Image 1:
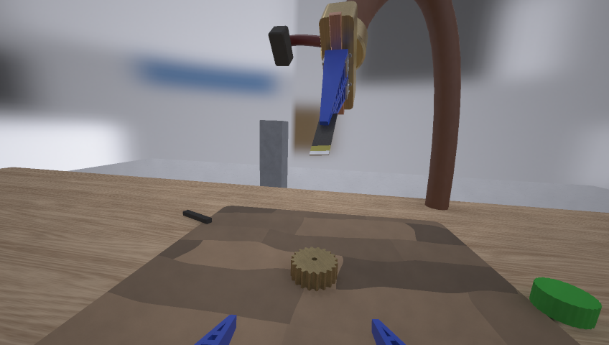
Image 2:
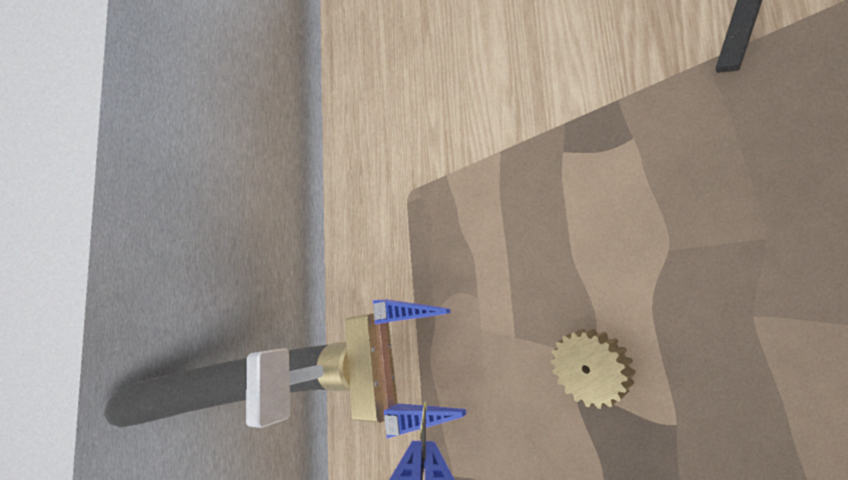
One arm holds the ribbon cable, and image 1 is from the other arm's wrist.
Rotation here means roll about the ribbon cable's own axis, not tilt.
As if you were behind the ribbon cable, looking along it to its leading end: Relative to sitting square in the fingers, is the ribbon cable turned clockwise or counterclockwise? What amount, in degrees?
clockwise, 7 degrees
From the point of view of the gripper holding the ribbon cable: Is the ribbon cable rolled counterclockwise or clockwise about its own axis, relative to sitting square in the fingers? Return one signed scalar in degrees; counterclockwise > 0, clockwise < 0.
-7
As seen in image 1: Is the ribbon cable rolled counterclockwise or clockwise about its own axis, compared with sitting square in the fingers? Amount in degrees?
counterclockwise, 7 degrees
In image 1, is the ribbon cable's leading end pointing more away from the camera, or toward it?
toward
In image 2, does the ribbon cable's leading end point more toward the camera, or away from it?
away
